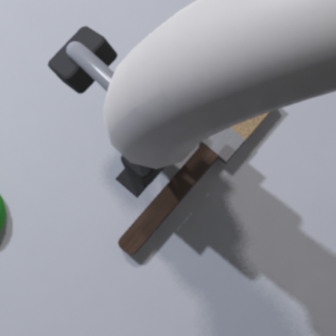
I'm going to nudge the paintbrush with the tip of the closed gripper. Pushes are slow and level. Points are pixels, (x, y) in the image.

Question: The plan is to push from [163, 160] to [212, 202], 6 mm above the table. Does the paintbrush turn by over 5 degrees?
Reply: Yes
